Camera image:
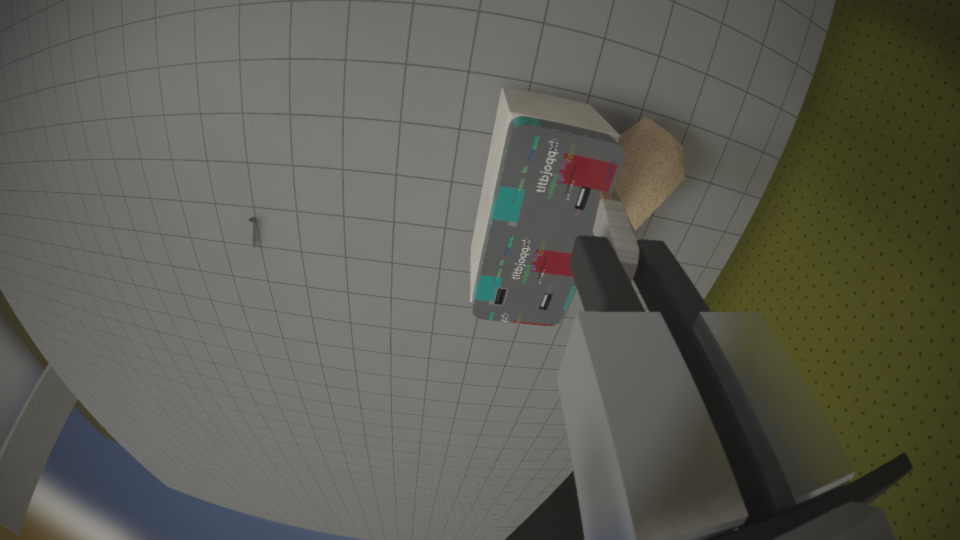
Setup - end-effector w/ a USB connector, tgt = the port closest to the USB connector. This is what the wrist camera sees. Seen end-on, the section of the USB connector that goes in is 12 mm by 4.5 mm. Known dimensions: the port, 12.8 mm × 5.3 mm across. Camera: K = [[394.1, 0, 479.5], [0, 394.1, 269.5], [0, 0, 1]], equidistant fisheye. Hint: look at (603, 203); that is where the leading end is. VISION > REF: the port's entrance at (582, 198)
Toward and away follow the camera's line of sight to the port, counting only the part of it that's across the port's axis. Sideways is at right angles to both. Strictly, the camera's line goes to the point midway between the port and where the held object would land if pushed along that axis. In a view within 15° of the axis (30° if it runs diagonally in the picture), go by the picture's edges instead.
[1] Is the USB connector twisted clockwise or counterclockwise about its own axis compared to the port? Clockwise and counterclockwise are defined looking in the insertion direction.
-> Counterclockwise

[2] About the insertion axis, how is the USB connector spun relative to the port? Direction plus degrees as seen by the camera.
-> CCW 6.1°

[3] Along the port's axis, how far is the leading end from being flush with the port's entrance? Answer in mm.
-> 18.3 mm

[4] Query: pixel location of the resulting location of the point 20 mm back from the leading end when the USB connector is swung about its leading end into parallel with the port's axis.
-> (616, 227)

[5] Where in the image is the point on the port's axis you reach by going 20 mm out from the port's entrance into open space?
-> (592, 219)

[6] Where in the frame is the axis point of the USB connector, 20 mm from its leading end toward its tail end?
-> (610, 226)

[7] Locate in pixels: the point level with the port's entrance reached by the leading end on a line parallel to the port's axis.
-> (593, 185)

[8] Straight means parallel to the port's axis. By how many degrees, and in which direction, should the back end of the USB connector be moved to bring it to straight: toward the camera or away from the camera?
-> 5.4°, away from the camera

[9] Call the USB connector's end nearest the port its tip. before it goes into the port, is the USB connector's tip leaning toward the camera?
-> no

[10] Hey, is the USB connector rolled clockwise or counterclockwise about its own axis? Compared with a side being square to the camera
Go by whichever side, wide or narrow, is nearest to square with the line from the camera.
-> Clockwise

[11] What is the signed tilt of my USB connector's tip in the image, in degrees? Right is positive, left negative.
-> 5.7°

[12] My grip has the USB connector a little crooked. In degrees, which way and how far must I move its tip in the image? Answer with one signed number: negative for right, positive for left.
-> 5.7°

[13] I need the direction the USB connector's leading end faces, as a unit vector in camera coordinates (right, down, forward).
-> [0.12, -0.60, 0.79]

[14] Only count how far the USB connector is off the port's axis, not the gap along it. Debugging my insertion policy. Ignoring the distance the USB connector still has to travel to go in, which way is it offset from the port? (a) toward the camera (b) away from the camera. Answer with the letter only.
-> a

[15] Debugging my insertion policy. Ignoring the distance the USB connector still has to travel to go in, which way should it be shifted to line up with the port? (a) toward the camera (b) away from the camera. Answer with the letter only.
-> b

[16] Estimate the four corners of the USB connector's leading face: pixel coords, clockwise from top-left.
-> (601, 190), (610, 192), (605, 215), (595, 214)
